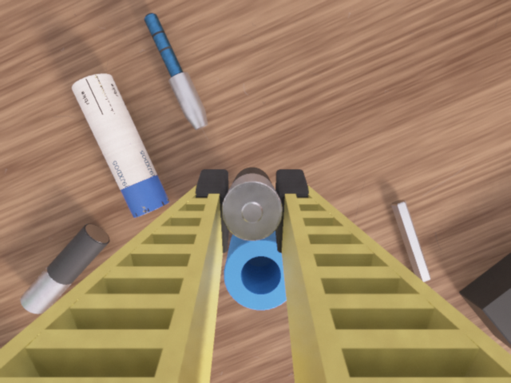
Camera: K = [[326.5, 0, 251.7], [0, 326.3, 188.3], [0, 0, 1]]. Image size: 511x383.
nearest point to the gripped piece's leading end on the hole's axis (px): (261, 276)
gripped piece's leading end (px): (252, 185)
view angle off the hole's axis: 23°
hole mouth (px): (260, 275)
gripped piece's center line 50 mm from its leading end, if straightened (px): (252, 211)
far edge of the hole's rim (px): (261, 294)

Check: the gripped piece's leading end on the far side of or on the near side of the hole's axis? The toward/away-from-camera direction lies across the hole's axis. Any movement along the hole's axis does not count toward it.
near side

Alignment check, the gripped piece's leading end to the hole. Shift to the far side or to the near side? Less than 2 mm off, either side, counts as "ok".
far side
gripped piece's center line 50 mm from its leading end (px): (252, 211)
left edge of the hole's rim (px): (240, 276)
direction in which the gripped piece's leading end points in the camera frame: [0.00, -0.13, 0.99]
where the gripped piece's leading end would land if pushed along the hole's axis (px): (252, 185)
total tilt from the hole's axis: 0°
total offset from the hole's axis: 37 mm
